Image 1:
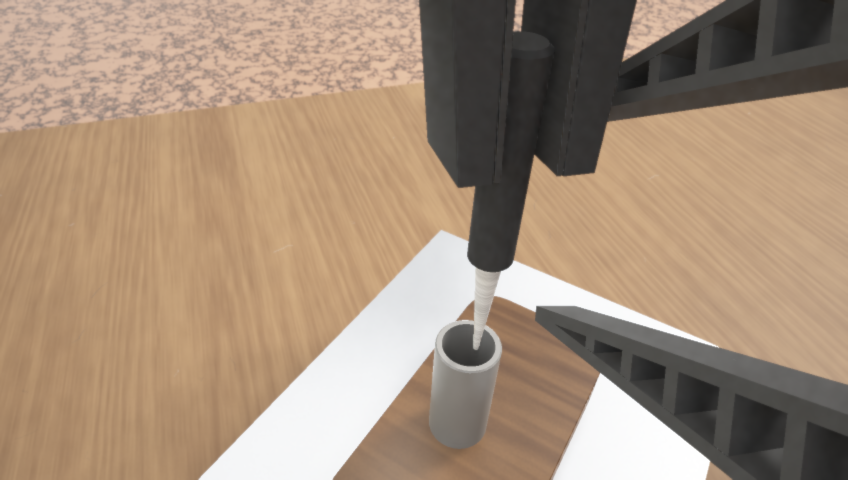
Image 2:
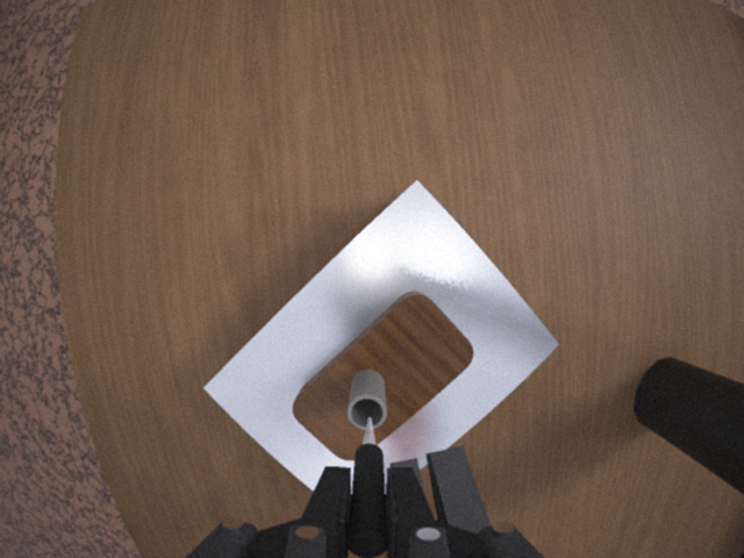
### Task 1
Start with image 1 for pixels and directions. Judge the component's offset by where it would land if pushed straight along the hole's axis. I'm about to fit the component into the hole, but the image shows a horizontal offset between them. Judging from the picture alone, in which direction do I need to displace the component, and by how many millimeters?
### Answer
Left, 2.0 mm.
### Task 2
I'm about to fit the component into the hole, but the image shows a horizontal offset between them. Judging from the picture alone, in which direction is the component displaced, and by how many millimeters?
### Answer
Right, 2.0 mm.
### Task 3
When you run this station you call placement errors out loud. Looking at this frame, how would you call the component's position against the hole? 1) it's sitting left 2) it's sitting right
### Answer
2
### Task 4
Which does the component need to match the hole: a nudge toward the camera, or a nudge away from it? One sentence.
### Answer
It needs a nudge away from the camera.
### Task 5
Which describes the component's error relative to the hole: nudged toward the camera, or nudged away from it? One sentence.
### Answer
It's nudged toward the camera.
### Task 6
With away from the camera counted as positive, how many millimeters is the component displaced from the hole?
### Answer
-1.5 mm
